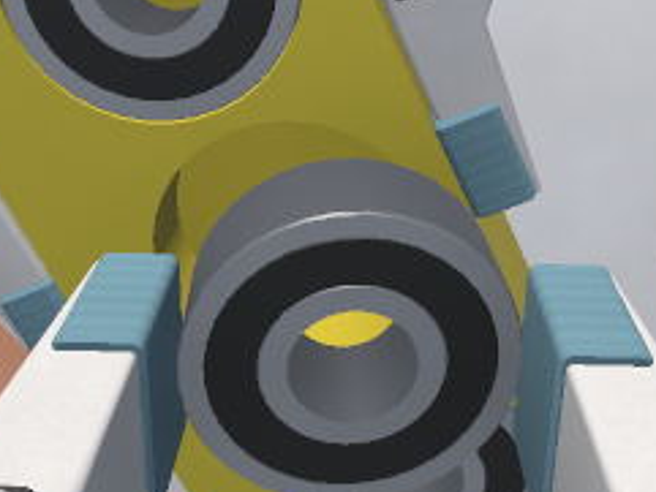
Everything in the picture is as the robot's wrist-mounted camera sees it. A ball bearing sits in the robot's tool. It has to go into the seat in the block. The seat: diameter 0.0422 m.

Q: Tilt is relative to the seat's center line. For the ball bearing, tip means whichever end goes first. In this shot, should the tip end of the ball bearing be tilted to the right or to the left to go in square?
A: It should be tilted to the right.
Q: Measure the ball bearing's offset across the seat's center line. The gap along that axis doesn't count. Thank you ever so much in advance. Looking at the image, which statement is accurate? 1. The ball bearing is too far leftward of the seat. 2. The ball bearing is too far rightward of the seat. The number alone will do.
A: 2
